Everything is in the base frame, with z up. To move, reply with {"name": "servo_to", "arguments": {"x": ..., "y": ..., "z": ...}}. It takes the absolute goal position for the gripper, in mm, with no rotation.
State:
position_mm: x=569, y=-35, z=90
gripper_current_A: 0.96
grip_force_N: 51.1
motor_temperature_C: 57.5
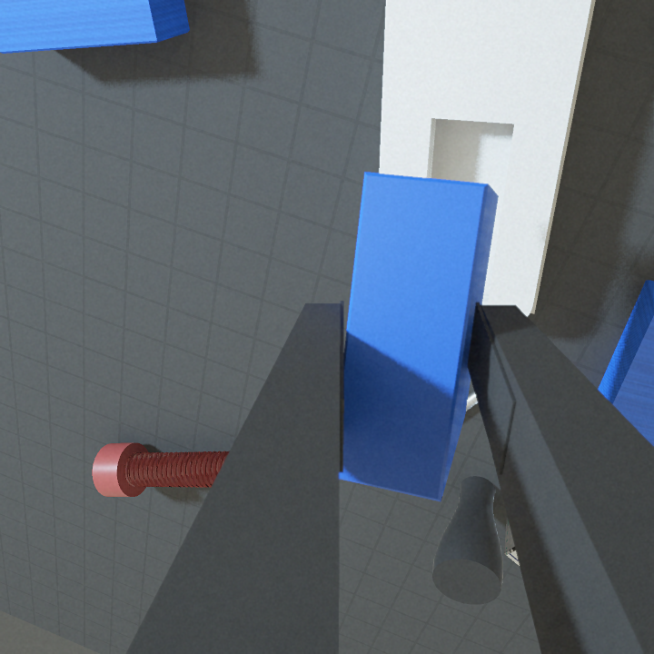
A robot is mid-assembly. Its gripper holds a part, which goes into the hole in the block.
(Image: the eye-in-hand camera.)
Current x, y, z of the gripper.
x=569, y=-35, z=90

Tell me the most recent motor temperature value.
57.5 C

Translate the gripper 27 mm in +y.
{"name": "servo_to", "arguments": {"x": 569, "y": -8, "z": 90}}
